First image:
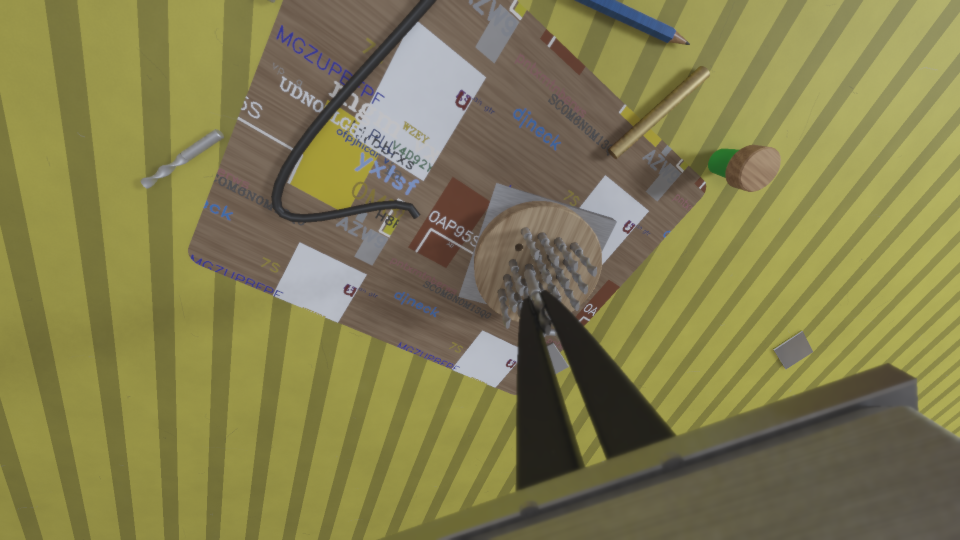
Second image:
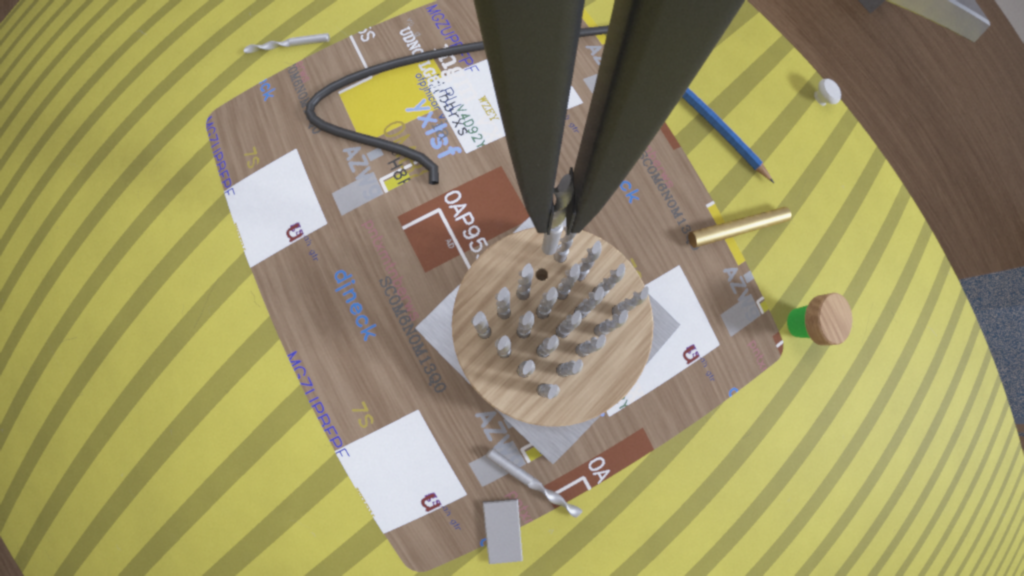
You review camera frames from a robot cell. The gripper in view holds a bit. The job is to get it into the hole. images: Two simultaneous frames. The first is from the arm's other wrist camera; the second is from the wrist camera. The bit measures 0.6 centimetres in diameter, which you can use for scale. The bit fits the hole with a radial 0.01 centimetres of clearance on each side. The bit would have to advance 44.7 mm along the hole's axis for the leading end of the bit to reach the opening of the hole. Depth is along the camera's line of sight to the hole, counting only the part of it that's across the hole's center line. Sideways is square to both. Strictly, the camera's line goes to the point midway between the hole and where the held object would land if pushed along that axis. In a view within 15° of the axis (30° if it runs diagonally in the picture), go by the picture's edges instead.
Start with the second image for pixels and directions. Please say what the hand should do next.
It's lined up and straight, so push it straight in.
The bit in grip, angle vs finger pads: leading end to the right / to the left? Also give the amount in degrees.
right, 1 degree
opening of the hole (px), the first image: [519, 247]
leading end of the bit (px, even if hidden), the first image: [528, 273]
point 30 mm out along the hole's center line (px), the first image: [525, 263]
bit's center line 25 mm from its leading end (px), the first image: [535, 292]
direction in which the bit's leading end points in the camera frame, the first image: [-0.02, -0.43, 0.90]
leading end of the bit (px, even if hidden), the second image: [549, 248]
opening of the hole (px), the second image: [541, 274]
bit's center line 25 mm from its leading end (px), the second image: [554, 227]
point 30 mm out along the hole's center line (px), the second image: [546, 258]
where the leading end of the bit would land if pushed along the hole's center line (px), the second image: [541, 274]
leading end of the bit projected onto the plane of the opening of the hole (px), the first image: [518, 247]
